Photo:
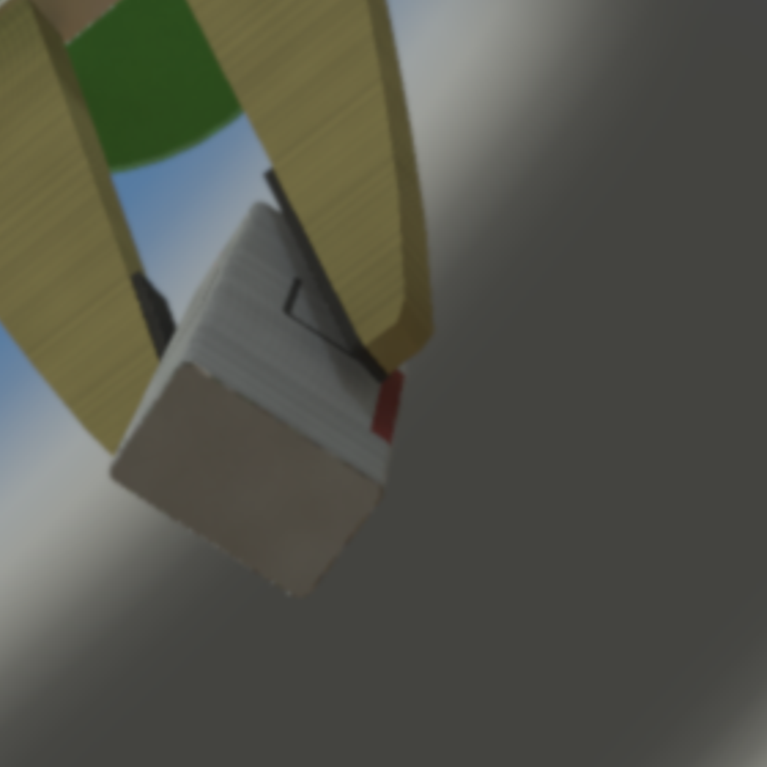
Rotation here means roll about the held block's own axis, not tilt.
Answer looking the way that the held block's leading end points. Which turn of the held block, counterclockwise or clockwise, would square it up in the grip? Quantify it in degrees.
Counterclockwise, 20°
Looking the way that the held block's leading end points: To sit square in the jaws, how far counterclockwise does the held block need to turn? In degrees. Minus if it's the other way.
20
